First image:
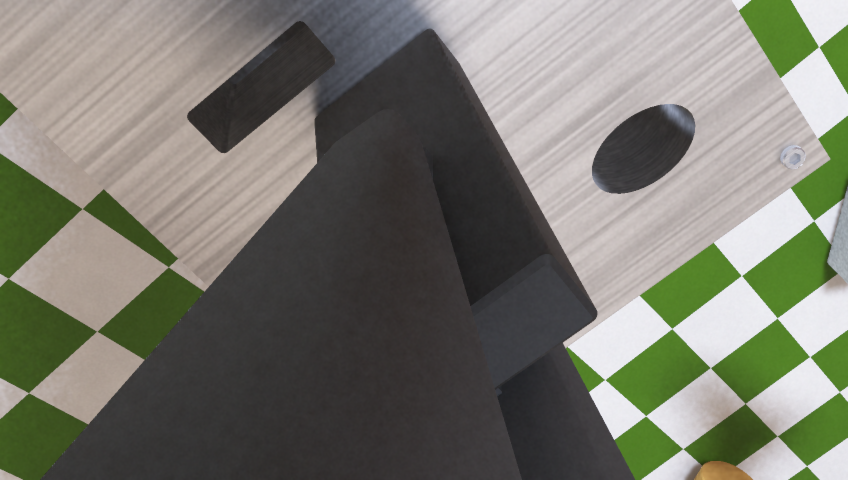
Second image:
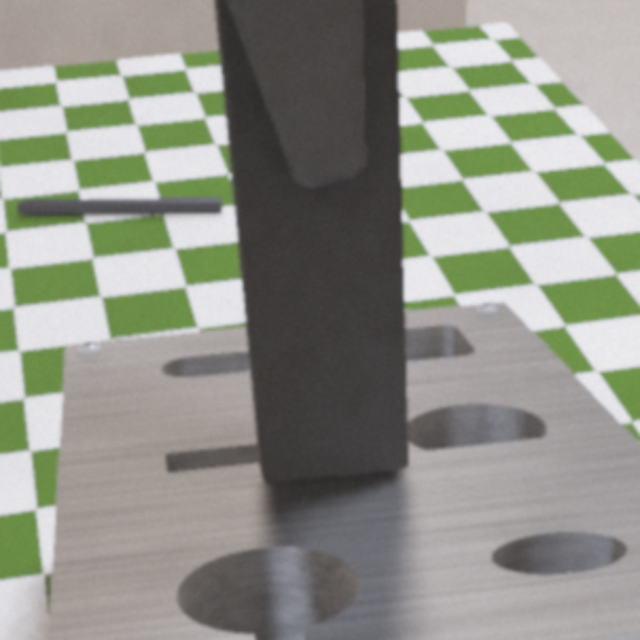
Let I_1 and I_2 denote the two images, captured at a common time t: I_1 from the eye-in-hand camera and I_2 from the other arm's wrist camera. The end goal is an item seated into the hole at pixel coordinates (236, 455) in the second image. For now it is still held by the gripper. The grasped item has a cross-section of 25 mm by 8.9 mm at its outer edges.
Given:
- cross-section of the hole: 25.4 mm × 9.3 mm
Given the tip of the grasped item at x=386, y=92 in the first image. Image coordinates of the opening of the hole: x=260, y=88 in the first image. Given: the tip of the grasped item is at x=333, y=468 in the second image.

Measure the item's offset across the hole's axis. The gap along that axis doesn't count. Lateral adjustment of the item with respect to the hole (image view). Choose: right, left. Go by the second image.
Left
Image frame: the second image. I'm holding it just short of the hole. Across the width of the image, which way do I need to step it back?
To the left.
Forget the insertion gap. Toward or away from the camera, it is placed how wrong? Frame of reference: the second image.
Too much toward the camera
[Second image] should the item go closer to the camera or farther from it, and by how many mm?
farther from the camera, 12.1 mm
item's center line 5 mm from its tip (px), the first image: x=389, y=102
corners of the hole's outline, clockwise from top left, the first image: x=184, y=115, x=300, y=18, x=338, y=61, x=223, y=155
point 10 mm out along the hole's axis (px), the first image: x=259, y=108
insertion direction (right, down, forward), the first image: [-0.13, -0.44, 0.89]
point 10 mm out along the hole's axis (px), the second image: x=230, y=400
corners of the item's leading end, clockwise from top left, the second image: x=262, y=467, x=397, y=452, x=405, y=469, x=267, y=484
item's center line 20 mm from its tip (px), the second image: x=326, y=350
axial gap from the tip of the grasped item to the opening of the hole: 1.3 mm
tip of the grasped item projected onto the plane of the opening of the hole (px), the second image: x=333, y=475
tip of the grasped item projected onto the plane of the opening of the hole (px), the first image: x=386, y=90
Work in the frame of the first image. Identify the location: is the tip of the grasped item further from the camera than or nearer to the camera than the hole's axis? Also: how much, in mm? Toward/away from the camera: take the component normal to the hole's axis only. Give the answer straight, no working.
2.5 mm further
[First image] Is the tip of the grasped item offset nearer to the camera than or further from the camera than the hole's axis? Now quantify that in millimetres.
2.5 mm further
